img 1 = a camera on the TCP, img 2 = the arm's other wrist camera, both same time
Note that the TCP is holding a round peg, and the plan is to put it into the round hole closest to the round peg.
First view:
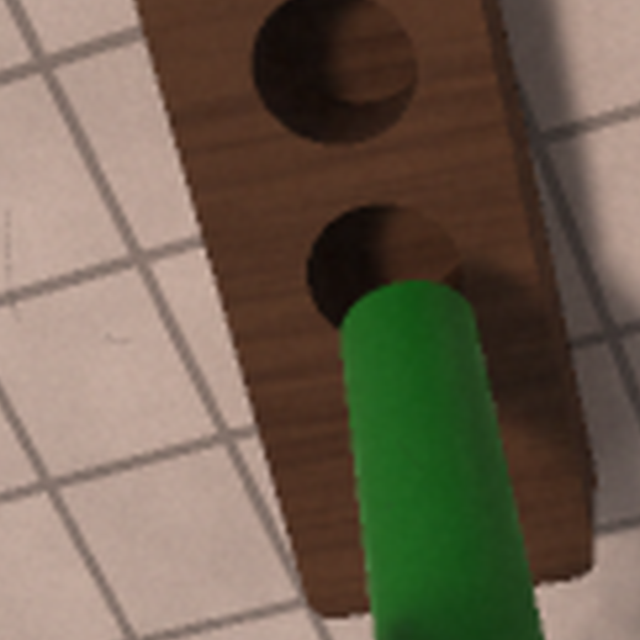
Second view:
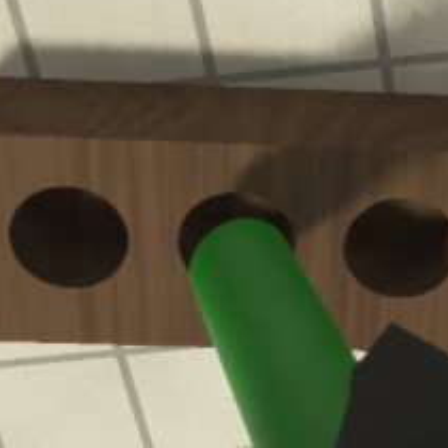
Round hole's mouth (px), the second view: (236,243)
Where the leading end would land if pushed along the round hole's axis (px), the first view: (416,284)
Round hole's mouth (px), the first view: (385,276)
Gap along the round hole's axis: 9.7 mm
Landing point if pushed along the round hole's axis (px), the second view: (247,225)
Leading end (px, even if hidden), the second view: (238,262)
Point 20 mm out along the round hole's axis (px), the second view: (215,326)
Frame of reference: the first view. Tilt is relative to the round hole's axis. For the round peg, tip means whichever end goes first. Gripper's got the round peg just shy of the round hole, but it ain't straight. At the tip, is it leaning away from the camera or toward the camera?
Toward
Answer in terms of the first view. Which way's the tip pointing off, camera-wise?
Toward the camera.
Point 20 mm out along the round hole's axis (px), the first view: (360,359)
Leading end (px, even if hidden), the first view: (406,322)
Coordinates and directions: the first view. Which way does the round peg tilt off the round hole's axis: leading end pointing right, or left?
Left
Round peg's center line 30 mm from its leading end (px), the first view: (444,547)
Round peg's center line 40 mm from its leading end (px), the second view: (311,412)
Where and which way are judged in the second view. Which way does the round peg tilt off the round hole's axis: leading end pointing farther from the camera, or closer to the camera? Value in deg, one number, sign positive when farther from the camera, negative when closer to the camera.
13
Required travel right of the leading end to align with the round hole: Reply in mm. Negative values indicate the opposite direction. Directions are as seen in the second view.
-1.0
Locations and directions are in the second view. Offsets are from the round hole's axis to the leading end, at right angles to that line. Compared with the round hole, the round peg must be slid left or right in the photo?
Left
